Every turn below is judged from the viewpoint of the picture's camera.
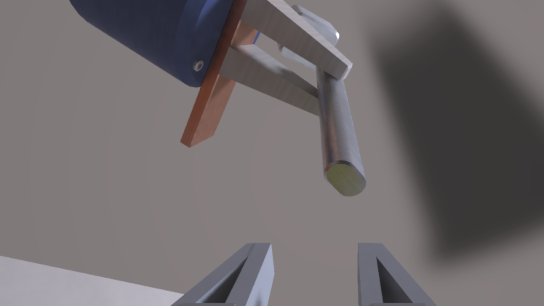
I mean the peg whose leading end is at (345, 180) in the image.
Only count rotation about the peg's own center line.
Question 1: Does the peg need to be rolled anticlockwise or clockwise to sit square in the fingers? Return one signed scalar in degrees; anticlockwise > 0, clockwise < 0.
25
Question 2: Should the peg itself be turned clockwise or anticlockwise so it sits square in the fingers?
anticlockwise
